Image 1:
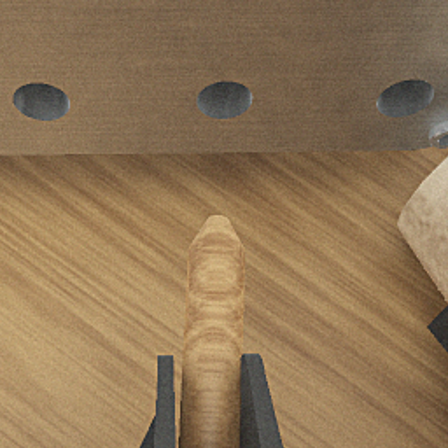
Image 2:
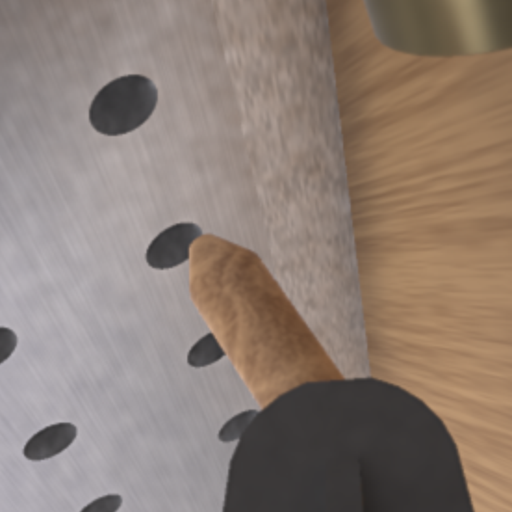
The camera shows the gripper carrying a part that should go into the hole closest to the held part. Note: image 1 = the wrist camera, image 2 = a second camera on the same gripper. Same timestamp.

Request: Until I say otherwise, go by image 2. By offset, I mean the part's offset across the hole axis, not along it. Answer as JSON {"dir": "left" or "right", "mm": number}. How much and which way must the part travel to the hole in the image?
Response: {"dir": "right", "mm": 1.8}
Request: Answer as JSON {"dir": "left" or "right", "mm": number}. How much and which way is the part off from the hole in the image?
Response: {"dir": "left", "mm": 1.8}
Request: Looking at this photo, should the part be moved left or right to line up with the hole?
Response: It should be moved right.
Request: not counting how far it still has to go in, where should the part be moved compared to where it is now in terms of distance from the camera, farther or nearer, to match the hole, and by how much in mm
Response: nearer, 1.6 mm
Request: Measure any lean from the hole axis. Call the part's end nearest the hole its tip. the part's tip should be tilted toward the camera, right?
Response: no
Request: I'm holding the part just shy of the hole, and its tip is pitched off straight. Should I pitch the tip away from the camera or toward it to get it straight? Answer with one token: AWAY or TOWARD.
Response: AWAY
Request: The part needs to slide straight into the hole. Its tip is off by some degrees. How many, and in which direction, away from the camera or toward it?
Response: 4 degrees, toward the camera.
